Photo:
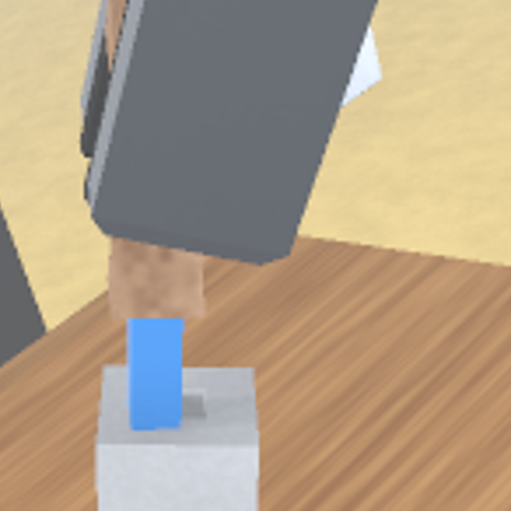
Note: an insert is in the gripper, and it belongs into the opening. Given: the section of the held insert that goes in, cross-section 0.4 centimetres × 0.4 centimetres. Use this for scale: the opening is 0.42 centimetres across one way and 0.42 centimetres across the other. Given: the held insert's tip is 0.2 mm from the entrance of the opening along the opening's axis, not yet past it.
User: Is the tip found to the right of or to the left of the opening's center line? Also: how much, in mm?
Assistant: Left, 2.0 mm
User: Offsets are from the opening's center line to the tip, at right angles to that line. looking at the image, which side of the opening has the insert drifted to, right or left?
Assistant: left
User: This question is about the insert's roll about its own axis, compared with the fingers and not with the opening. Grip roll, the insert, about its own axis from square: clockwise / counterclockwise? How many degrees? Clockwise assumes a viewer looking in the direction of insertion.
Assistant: Hard to tell from this view: probably between 15 degrees clockwise and 18 degrees counterclockwise. A closer look or another angle would help.
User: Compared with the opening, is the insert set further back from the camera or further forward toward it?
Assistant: Further forward
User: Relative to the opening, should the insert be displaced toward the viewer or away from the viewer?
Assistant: Away from the viewer
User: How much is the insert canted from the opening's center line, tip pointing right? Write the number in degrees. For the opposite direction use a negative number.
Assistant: 0
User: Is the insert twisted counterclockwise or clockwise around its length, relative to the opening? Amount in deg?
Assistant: Can't tell exactly from this view: somewhere between 5 degrees clockwise and 28 degrees counterclockwise. A closer look or another angle would help.
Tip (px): [154, 417]
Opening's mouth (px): [178, 404]
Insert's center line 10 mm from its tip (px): [155, 305]
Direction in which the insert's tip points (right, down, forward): [-0.04, 0.88, 0.48]
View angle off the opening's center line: 60 degrees
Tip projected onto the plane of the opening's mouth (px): [154, 419]
